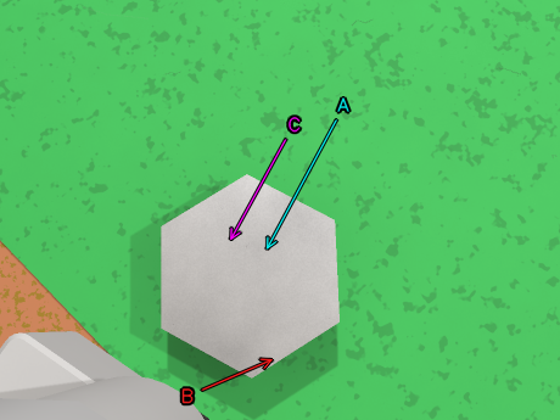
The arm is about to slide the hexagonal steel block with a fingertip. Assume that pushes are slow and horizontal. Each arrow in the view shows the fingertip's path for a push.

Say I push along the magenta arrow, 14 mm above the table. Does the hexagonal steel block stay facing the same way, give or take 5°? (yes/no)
no
